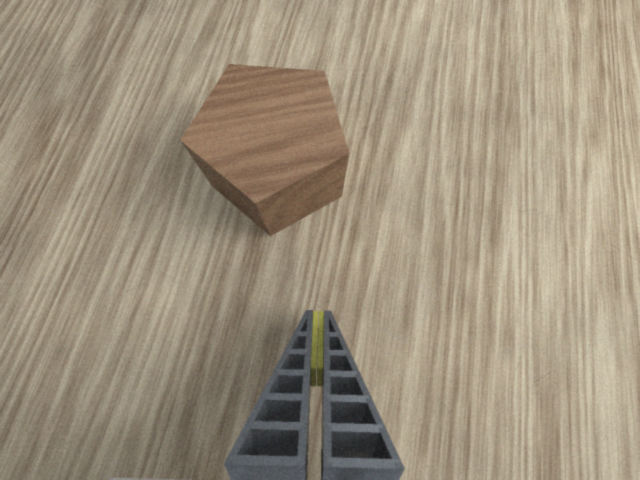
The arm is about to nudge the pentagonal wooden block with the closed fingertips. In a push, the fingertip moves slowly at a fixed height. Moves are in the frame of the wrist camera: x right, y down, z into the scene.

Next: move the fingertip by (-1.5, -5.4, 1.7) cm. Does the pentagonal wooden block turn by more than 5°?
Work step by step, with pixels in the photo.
The push goes from (318, 320) to (286, 198).
In the photo, it goes mostly up.
The center of mass is at (274, 151). Projected to the push's height, it's at (276, 162).
The push's line passes through the center of mass.
Pushing up, through the center of mass, slides it with almost no turn.
Answer: No

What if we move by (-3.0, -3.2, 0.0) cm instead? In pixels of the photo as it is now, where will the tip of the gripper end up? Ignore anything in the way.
(246, 244)

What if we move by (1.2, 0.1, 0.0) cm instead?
(346, 323)

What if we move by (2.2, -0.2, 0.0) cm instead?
(369, 316)

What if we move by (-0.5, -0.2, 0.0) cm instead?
(306, 315)

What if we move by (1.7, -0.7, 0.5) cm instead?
(355, 301)

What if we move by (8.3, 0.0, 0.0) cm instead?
(514, 320)
